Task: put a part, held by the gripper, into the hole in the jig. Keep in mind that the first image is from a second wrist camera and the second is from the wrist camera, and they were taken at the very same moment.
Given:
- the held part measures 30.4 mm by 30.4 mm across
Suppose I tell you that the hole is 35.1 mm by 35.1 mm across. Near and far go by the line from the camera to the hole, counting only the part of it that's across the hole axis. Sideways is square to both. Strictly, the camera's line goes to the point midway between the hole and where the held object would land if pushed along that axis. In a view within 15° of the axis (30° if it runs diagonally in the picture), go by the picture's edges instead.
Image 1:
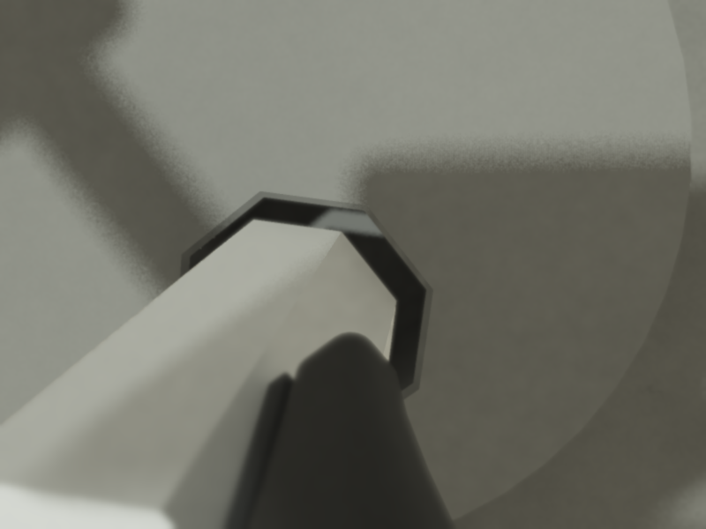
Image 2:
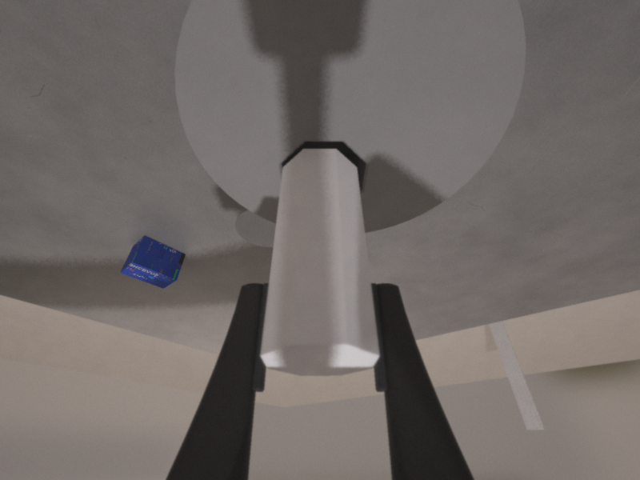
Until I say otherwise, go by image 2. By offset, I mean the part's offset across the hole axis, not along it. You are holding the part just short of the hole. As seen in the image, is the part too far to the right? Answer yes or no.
No

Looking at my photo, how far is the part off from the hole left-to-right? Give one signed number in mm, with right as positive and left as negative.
-2 mm

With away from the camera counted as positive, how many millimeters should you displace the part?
1 mm

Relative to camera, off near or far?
Near
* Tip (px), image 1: (287, 327)
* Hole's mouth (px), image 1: (300, 321)
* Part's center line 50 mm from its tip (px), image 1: (177, 505)
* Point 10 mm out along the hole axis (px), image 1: (287, 344)
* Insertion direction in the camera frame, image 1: [0.12, -0.24, 0.96]
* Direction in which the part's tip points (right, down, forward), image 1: [0.12, -0.24, 0.96]
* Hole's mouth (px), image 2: (323, 178)
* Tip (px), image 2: (319, 179)
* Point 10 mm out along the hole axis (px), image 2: (323, 194)
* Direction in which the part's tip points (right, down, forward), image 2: [0.00, -0.79, 0.61]
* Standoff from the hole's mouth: 1 mm
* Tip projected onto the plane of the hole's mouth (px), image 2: (319, 177)
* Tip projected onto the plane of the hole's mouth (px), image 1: (289, 324)

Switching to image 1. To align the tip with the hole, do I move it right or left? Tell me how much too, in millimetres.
Right, 1 mm
